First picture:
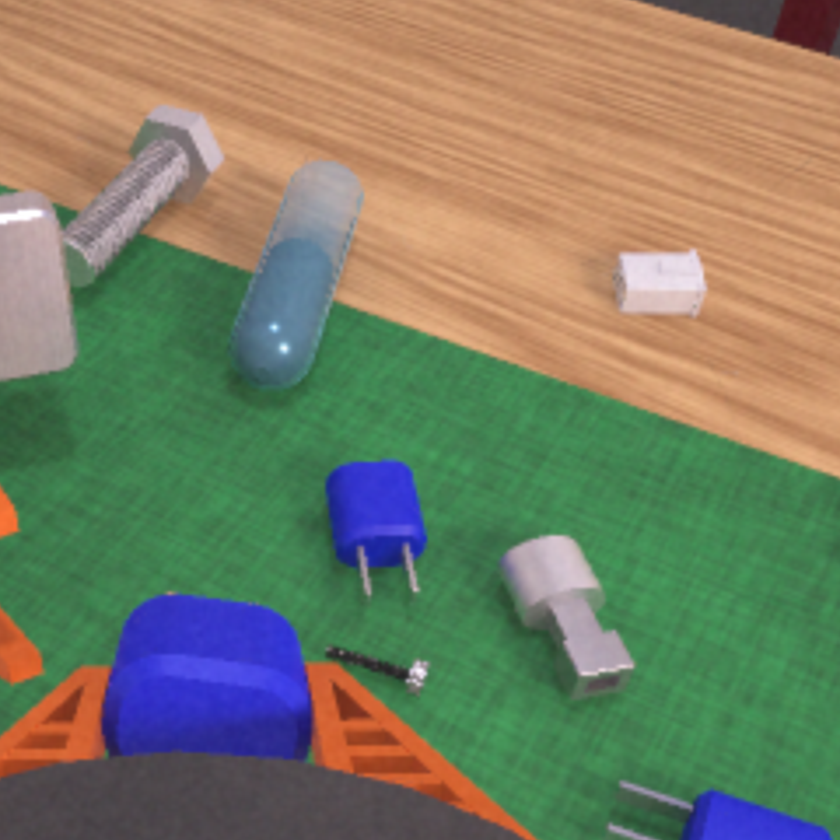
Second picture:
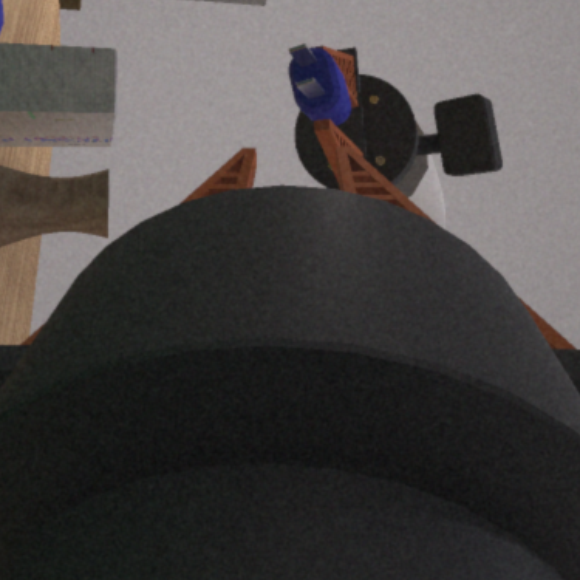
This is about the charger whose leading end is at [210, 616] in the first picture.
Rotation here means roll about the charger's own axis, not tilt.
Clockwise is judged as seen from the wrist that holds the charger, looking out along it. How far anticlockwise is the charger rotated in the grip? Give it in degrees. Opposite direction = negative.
-9
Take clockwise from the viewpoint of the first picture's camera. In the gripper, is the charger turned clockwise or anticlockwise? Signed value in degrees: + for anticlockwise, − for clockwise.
-9
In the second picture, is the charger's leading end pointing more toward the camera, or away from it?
Toward
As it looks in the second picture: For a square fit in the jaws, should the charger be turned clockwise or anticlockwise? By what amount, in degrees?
Clockwise, 9°
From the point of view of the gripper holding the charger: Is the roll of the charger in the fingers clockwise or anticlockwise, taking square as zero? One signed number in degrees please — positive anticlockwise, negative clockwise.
-9
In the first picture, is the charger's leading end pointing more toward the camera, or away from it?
Away
